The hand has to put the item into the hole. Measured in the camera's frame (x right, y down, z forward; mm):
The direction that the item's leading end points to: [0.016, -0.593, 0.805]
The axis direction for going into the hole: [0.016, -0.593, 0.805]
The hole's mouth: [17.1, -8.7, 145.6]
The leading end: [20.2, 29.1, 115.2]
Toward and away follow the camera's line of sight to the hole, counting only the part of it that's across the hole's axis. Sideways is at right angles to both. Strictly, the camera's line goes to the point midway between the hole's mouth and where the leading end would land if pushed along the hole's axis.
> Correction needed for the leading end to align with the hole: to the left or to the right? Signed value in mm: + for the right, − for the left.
-1.4

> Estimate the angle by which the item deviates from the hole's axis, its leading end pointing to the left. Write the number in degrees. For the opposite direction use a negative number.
0.0

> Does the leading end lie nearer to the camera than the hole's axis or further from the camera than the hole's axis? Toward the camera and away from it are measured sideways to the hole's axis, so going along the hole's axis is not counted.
further
